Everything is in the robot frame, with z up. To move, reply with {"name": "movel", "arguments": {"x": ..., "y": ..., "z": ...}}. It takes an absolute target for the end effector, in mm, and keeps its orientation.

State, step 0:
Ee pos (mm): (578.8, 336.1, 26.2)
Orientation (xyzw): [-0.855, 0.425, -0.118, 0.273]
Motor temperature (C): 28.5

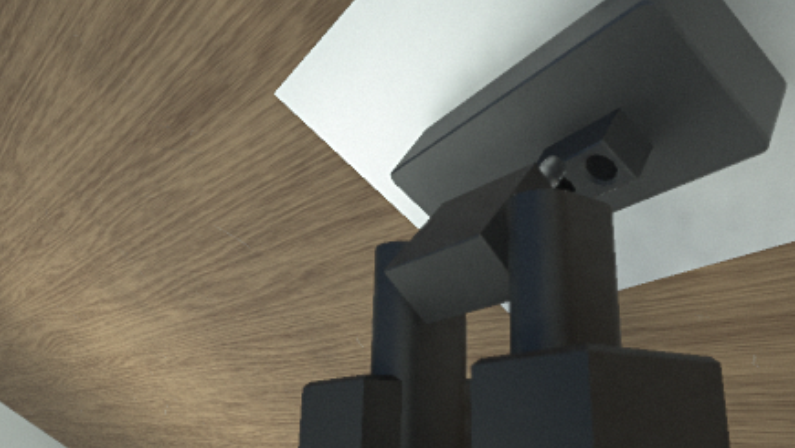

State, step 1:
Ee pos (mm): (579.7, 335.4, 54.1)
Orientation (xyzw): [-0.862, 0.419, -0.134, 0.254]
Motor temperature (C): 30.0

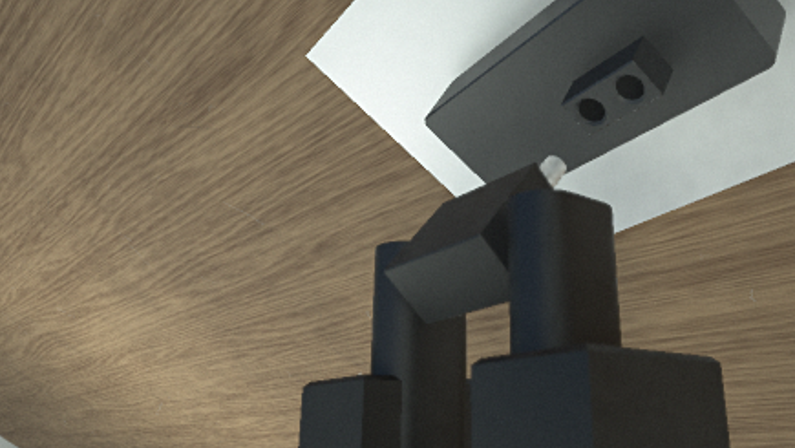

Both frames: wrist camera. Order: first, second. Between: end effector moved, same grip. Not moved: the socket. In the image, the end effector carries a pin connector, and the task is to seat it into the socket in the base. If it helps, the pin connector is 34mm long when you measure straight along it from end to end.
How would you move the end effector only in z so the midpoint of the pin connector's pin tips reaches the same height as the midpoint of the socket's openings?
{"name": "movel", "arguments": {"x": 579.7, "y": 335.4, "z": 23.7}}

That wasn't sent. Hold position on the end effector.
{"name": "movel", "arguments": {"x": 579.7, "y": 335.4, "z": 54.1}}

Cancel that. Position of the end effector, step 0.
(578.8, 336.1, 26.2)

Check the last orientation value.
[-0.862, 0.419, -0.134, 0.254]
